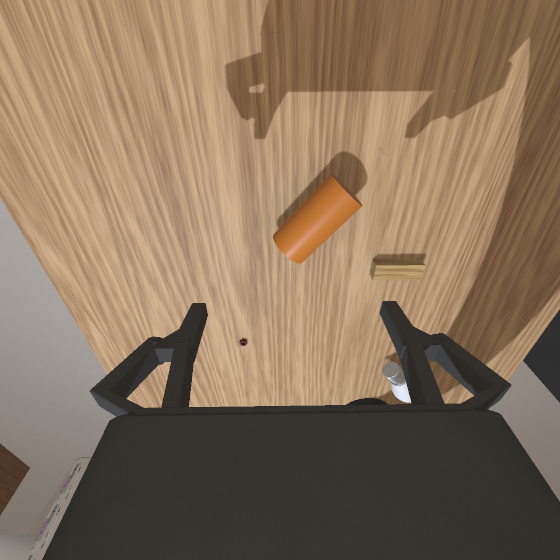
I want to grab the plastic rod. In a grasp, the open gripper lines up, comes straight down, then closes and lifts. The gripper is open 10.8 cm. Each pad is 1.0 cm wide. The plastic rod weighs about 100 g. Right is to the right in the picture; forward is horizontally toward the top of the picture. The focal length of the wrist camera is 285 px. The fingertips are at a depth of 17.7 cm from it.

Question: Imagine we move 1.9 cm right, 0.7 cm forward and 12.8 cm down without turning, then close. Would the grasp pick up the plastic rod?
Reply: Yes

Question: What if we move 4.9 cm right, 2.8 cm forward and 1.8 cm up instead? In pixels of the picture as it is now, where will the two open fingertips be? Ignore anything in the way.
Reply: [288, 289] and [498, 287]

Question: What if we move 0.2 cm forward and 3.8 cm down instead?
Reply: [216, 272] and [365, 271]

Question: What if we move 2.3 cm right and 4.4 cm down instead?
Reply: [248, 269] and [393, 268]

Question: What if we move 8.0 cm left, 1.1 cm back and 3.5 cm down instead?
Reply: [109, 290] and [255, 288]

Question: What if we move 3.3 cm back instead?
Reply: [214, 345] and [371, 343]

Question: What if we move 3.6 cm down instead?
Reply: [216, 276] and [365, 274]

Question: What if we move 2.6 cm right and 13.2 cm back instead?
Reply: [258, 421] and [379, 419]
